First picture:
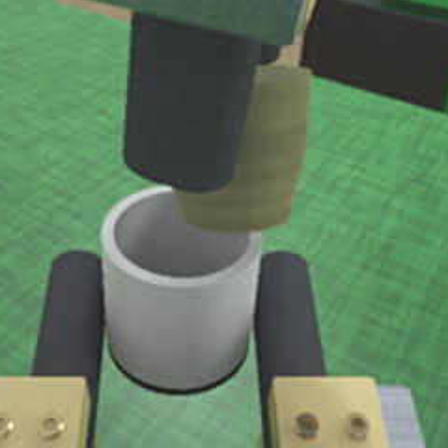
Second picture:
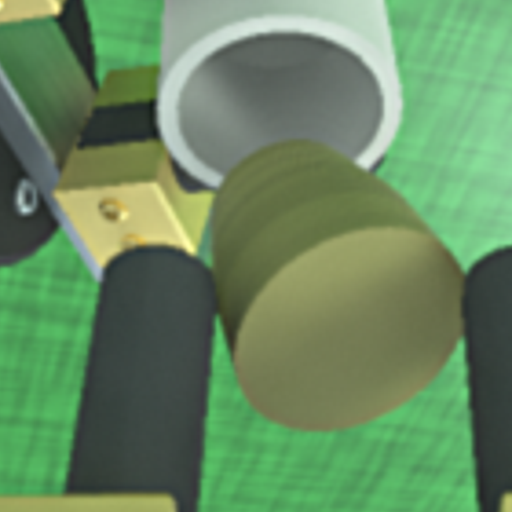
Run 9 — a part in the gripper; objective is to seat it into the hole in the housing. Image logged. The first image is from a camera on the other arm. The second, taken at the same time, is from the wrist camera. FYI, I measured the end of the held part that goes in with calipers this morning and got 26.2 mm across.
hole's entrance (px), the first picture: (182, 230)
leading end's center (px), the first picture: (235, 213)
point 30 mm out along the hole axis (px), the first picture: (186, 89)
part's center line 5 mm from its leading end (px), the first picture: (234, 187)
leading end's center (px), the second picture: (284, 206)
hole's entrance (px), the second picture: (281, 113)
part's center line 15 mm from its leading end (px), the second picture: (324, 276)
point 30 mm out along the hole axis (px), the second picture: (292, 297)
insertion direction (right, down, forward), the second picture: [-0.10, -0.61, 0.79]
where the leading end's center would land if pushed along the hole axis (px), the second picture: (282, 171)
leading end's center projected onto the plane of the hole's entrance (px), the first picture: (233, 241)
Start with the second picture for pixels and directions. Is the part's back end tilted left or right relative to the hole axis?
right
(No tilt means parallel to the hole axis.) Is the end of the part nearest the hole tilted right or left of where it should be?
left
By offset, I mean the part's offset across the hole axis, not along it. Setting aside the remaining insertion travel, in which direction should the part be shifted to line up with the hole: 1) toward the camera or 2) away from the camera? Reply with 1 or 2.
1
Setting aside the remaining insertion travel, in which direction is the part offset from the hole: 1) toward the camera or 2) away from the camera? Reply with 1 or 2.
2
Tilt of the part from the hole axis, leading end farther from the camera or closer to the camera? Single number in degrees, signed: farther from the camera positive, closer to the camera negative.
10
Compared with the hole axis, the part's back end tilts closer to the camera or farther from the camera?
closer
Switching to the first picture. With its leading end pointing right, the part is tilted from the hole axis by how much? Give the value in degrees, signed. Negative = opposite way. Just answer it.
6
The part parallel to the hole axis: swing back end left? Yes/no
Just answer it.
no
